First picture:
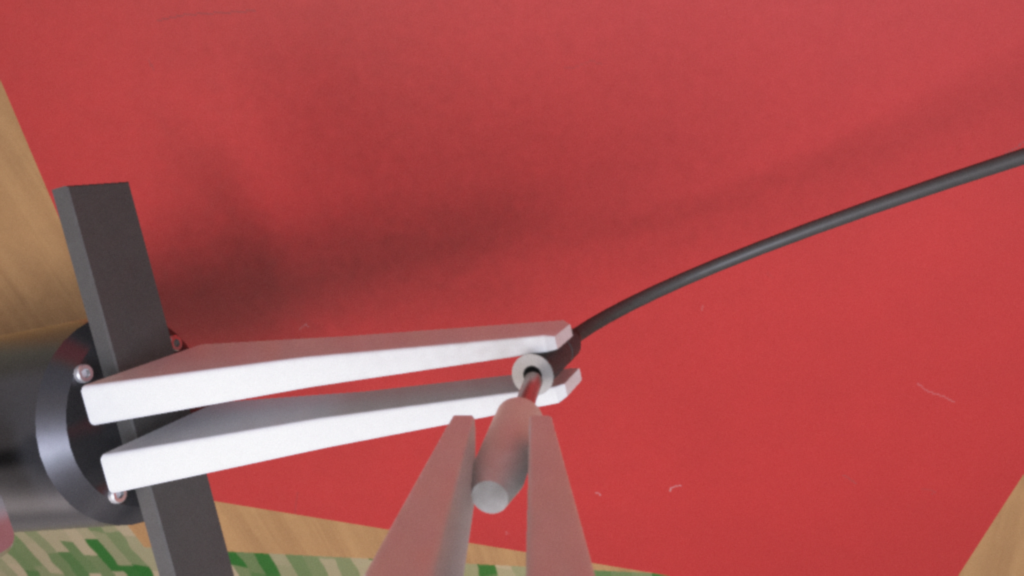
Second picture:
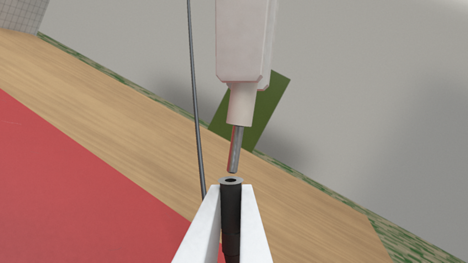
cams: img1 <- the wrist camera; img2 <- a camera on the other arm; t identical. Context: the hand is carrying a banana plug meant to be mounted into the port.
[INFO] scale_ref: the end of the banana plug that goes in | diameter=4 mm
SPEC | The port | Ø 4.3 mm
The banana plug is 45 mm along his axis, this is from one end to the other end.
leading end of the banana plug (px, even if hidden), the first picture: [533, 379]

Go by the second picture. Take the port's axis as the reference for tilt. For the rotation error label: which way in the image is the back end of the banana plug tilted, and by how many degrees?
Right, 10°

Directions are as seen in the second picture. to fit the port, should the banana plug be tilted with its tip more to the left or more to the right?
right
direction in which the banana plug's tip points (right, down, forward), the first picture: [0.18, -0.31, 0.93]
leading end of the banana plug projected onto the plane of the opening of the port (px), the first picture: [537, 376]
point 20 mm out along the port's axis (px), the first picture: [501, 403]
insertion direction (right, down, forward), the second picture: [0.02, 0.98, 0.19]
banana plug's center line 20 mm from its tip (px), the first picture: [517, 423]
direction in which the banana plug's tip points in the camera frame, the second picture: [-0.14, 0.99, 0.09]
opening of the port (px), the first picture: [532, 375]
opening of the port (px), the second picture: [230, 180]

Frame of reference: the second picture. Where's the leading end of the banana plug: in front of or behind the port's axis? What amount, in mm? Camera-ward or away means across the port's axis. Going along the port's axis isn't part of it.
1 mm behind

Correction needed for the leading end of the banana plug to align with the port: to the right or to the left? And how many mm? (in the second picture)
0 mm
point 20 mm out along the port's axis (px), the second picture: [229, 126]
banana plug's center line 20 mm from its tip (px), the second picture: [239, 119]

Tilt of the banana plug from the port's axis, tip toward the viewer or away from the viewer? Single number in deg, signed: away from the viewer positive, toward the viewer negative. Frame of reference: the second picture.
-6
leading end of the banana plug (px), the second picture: [231, 172]
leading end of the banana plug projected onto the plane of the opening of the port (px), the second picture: [231, 179]
